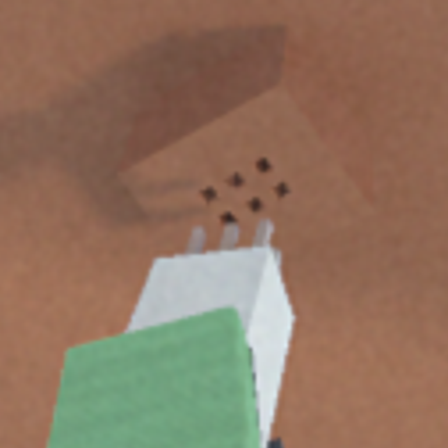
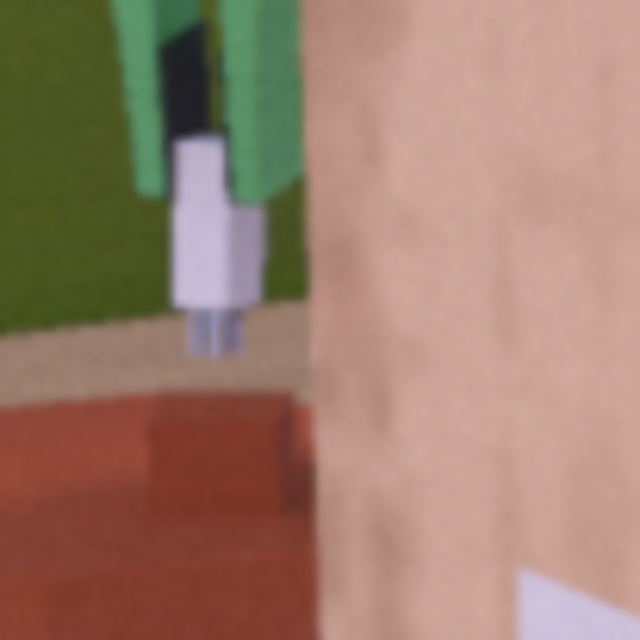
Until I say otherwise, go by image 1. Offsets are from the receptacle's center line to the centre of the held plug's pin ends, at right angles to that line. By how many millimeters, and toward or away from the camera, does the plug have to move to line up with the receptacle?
0.8 mm toward the camera.
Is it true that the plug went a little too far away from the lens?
Yes
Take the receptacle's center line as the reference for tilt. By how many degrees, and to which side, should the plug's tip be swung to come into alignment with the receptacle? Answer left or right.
6 degrees, left
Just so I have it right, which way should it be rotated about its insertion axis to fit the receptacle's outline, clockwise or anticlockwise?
Anticlockwise
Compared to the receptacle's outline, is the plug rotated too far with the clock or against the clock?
with
